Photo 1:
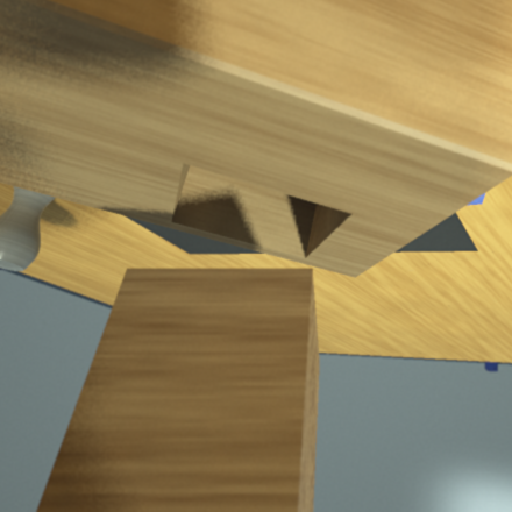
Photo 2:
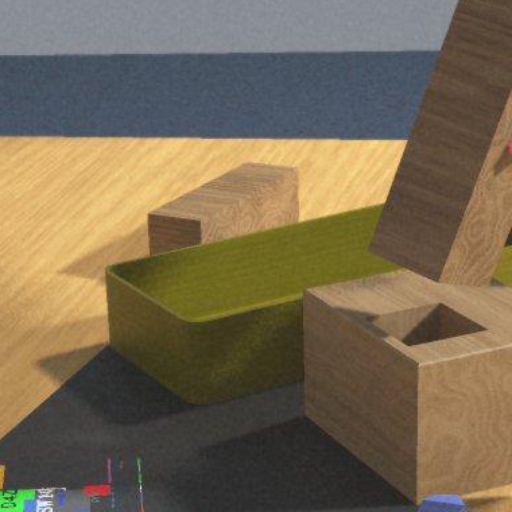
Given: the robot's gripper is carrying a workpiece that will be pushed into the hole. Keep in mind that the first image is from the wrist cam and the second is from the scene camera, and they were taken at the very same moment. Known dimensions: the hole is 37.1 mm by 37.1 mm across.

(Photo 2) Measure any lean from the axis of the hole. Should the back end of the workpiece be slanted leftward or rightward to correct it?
It should be slanted leftward.
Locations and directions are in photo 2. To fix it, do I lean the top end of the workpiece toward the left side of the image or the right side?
Left side
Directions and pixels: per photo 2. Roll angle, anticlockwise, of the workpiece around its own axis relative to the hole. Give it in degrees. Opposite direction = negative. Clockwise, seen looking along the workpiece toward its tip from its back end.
22
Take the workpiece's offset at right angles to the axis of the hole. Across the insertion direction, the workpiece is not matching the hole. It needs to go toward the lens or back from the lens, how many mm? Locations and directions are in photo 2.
Back from the lens, 1.0 mm.
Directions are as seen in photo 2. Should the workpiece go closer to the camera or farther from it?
Farther
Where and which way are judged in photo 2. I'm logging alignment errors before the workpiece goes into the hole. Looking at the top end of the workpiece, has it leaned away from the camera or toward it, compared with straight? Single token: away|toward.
away
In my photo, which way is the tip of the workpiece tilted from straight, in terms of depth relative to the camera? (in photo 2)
Toward the camera
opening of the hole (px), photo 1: [254, 218]
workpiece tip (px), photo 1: [233, 320]
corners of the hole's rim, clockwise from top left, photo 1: [183, 163], [352, 213], [305, 258], [171, 222]
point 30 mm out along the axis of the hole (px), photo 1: [222, 343]
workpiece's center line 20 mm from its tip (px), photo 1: [217, 408]
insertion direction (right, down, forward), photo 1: [0.16, -0.89, 0.43]
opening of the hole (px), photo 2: [425, 323]
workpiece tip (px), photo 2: [427, 269]
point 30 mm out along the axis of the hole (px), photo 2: [425, 256]
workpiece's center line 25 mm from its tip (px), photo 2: [448, 212]
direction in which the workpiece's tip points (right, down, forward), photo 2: [-0.27, 0.92, 0.29]
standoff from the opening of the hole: 24.7 mm
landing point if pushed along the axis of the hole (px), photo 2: [426, 324]
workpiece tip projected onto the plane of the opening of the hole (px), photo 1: [258, 219]
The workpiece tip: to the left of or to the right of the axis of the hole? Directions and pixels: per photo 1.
right
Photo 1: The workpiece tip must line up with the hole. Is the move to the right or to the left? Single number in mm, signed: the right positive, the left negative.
-1.2
